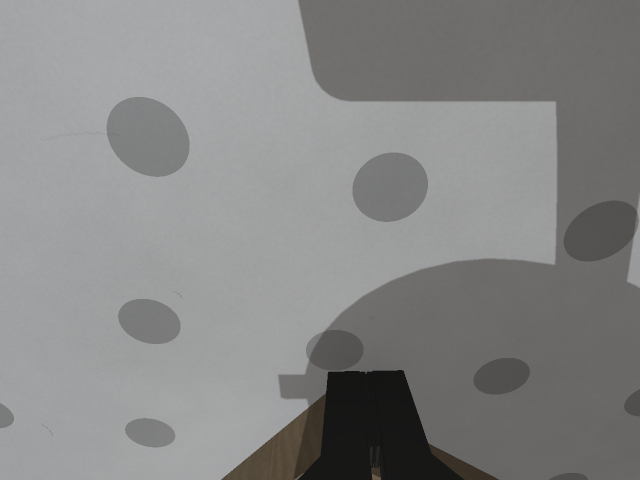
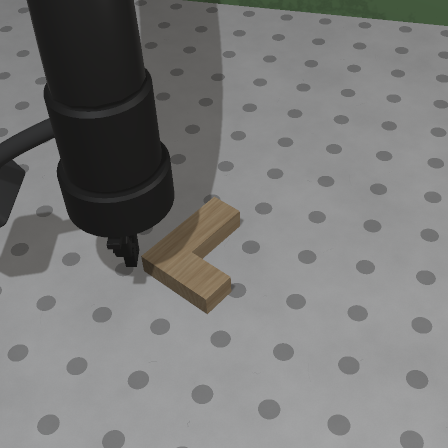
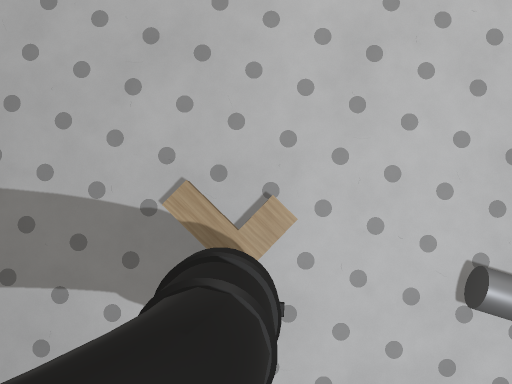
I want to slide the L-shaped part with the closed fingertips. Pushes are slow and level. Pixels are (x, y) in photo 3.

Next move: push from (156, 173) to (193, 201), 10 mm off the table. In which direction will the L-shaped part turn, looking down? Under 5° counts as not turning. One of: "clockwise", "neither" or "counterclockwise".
neither
